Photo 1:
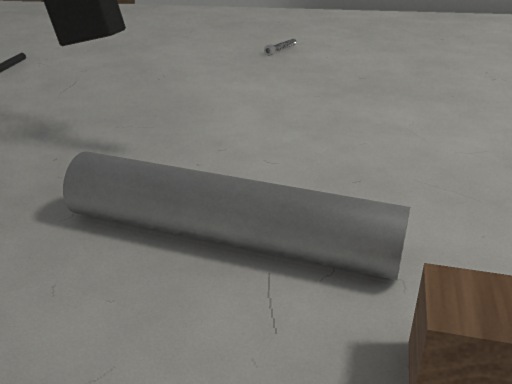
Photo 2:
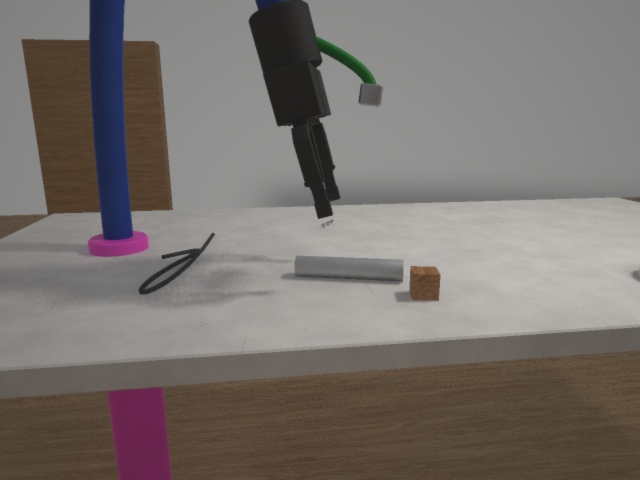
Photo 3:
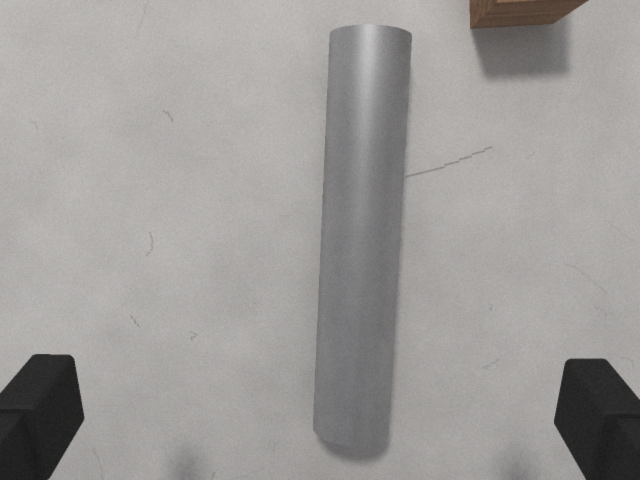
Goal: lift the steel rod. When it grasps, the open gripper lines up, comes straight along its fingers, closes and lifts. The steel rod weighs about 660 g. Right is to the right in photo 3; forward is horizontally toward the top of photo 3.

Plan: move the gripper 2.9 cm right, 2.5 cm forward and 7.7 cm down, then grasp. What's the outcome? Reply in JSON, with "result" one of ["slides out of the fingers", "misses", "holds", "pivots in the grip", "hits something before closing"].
{"result": "holds"}
